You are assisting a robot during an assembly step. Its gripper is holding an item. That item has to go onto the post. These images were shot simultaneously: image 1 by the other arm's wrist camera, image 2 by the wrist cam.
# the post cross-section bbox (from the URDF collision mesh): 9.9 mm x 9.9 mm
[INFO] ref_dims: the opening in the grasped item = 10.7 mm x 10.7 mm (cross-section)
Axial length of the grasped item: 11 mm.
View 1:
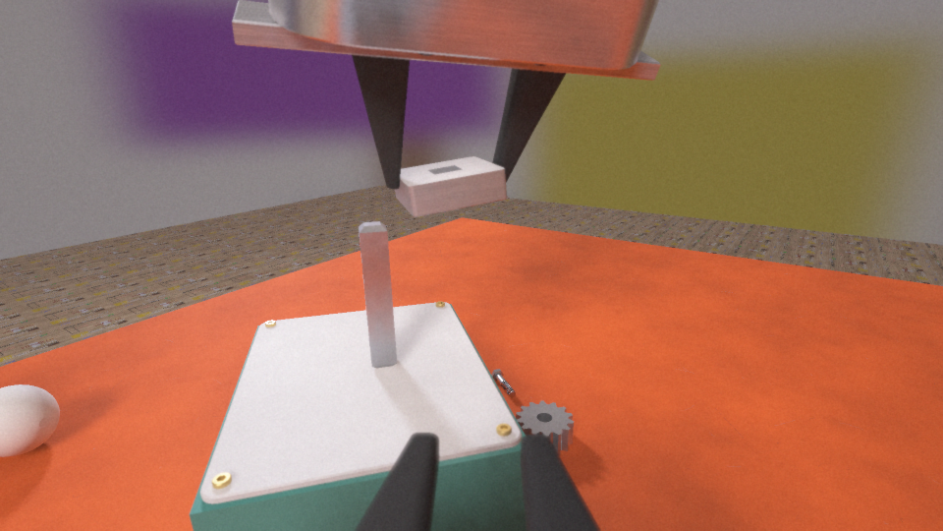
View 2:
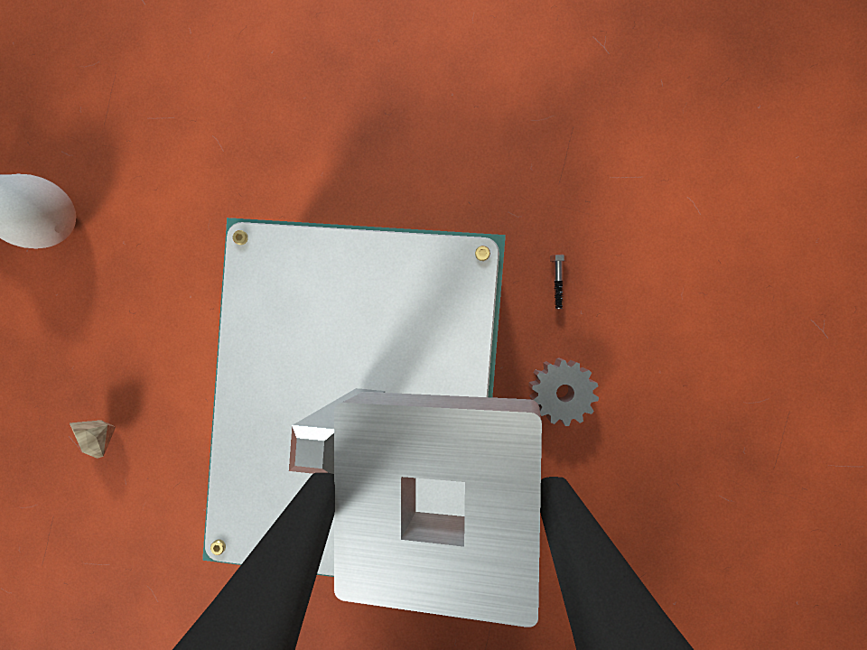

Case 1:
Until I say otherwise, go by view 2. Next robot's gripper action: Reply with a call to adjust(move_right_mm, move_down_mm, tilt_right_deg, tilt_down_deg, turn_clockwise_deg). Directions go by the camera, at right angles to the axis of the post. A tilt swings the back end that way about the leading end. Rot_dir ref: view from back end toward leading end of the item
adjust(-28.7, -3.3, 7, -2, 4)
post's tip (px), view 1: [372, 223]
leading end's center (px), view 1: [448, 198]
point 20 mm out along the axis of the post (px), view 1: [367, 168]
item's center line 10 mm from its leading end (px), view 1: [445, 171]
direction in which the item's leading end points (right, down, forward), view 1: [0.11, 0.92, 0.39]
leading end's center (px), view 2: [443, 486]
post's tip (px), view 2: [309, 453]
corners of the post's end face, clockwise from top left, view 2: [296, 437], [324, 440], [322, 468], [294, 465]
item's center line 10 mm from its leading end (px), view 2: [433, 509]
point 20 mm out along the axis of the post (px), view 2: [266, 487]
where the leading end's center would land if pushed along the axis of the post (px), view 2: [446, 472]
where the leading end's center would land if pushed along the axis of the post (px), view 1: [449, 218]
